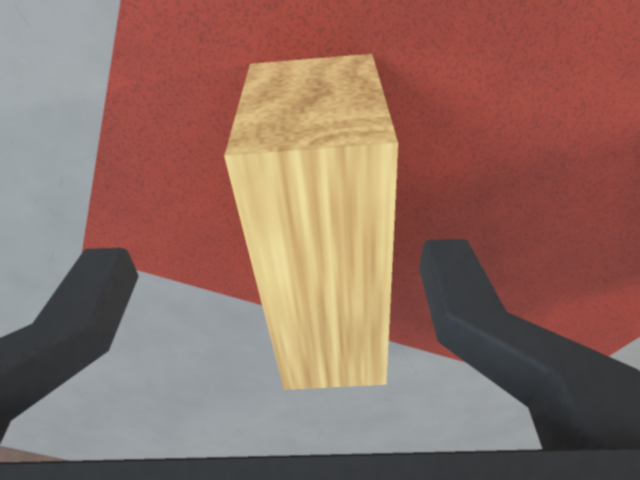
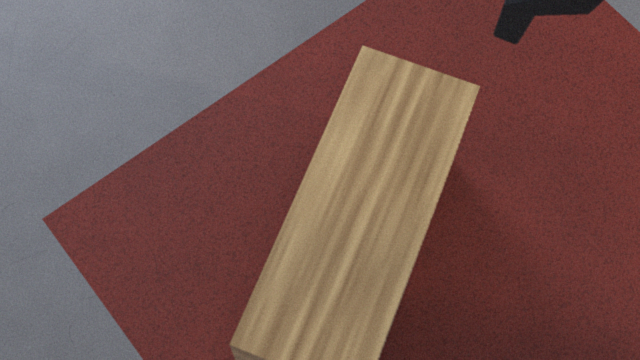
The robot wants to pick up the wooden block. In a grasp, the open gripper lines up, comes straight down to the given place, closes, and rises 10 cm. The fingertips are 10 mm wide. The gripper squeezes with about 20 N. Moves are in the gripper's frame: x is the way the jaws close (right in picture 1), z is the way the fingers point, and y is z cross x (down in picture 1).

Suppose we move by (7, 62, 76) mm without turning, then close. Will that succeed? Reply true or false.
true

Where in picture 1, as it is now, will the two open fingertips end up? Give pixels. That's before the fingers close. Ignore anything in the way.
(244, 242) and (387, 238)

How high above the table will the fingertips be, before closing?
47 mm

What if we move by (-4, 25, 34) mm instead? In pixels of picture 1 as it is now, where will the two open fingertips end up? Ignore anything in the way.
(177, 242) and (379, 237)

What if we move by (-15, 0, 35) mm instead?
(117, 177) and (343, 171)

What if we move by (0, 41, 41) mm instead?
(203, 262) and (384, 257)

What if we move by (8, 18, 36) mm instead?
(212, 222) and (418, 217)

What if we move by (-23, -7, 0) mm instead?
(17, 243) and (317, 236)

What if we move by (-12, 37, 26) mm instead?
(156, 289) and (355, 284)
